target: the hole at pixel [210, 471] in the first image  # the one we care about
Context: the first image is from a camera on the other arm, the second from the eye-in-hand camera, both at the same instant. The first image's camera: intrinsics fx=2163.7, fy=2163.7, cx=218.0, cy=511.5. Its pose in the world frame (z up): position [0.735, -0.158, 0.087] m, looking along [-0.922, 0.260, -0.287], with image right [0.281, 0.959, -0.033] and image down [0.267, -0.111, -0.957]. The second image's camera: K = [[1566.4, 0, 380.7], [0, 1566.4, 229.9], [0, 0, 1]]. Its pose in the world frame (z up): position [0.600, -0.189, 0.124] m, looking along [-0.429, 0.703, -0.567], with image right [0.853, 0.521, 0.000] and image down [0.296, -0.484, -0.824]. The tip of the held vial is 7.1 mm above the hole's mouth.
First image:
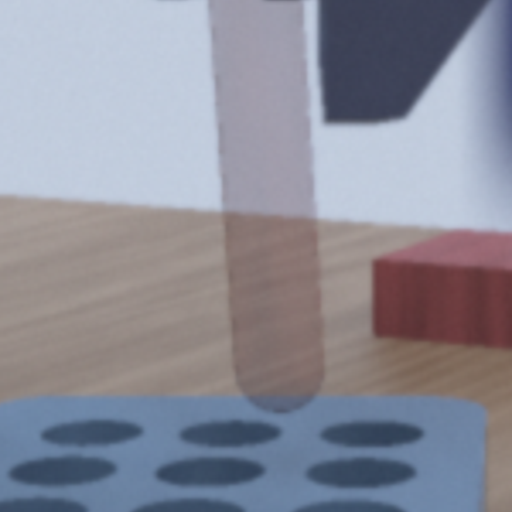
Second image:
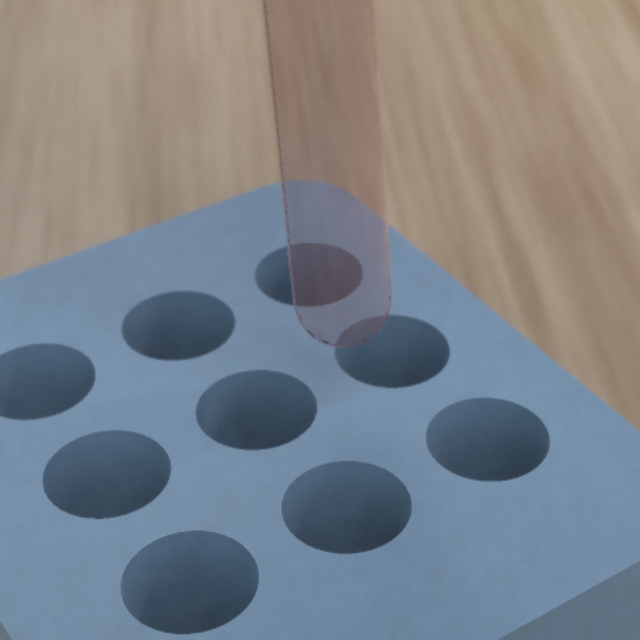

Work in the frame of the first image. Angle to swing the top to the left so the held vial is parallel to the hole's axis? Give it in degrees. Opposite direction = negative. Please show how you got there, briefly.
Tip at x=282, y=411
30 mm back along its center line: x=262, y=98
If it were straight, that would be at x=274, y=98
The difference has a component of 12.4 px to the left
At about 10.7 px/mm, that's 12.4 / 10.7 = 1.2 mm
Its top leans asin(1.2 / 30) = 2° that way, so its tip points to the right
Answer: -2
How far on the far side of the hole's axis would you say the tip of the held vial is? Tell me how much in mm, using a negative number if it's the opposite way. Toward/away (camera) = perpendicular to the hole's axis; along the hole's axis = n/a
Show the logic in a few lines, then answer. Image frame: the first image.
The first image: tip at x=282, y=411, hole at x=210, y=471
The second image: tip at x=345, y=335, hole at x=256, y=408
Let g be the gap along the axis, d the offset away from the first image's camera, and s the offset to the right in the first image
s ≈ 7.3 mm
In the first image it looks 5.6 mm out along the axis: 0.96 g + 0.27 d = 5.6
In the second image it looks 8.4 mm across the axis (right is positive): -0.59 d + 0.81 s = 8.4
Solving: g = 7.0 mm, d = -4.2 mm
Answer: -4.2
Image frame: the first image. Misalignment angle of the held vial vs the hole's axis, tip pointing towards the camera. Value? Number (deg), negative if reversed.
2
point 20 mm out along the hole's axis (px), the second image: x=246, y=228
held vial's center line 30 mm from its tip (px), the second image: x=321, y=38
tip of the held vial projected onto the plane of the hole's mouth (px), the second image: x=346, y=395
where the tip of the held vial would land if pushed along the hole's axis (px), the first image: x=284, y=480
